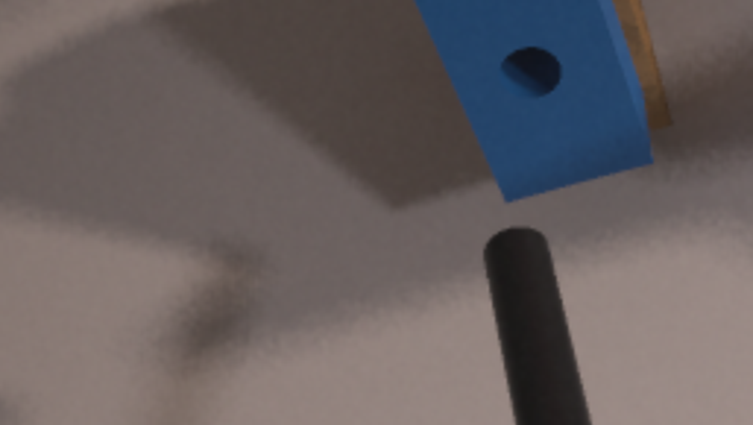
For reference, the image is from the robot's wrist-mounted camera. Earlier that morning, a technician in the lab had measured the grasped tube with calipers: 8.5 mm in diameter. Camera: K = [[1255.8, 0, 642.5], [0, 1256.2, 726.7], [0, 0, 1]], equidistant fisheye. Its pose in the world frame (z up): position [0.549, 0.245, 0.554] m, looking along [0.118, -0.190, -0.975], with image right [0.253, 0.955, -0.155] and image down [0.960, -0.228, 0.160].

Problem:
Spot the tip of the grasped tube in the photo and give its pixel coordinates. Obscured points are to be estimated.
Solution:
(516, 251)
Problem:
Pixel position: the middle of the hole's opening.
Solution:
(530, 73)
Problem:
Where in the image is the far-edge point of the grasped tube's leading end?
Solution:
(516, 275)
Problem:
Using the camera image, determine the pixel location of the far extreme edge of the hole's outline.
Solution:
(530, 98)
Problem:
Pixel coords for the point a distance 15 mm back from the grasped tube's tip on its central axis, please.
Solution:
(533, 331)
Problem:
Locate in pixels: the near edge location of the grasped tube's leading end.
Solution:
(515, 226)
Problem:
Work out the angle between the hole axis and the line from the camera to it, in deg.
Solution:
30.4
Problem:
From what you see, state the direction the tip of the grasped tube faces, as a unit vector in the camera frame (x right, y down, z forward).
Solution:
[-0.20, -0.88, 0.44]
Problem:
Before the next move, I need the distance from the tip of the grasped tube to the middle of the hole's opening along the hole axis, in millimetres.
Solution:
43
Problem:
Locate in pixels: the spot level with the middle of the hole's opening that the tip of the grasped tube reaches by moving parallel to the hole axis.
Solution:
(514, 83)
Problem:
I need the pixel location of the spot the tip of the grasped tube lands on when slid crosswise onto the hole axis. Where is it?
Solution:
(535, 239)
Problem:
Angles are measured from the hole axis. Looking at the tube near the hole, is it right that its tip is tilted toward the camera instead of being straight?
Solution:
Yes
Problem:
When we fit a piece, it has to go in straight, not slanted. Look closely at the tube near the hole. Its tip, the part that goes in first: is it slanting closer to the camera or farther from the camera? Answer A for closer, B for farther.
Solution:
A
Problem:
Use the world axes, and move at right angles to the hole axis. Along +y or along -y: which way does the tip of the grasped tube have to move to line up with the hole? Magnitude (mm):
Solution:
3 mm +y
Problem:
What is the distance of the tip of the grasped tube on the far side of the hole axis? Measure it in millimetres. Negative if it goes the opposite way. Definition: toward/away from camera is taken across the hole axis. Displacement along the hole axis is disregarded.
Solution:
2
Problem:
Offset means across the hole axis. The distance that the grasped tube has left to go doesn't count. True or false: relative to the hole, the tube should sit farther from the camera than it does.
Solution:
False
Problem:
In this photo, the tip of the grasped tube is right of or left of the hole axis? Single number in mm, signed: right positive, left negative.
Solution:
-3
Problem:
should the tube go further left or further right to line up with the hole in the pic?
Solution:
further right
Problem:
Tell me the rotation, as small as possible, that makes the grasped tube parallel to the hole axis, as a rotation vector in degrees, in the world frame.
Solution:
[4, -5, -5]
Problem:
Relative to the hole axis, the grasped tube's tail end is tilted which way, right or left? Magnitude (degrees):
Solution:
7.2 degrees right
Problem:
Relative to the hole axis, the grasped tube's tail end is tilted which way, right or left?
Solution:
Right
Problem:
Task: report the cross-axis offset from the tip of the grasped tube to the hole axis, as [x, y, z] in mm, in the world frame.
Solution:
[-0.5, 3.0, 0.8]
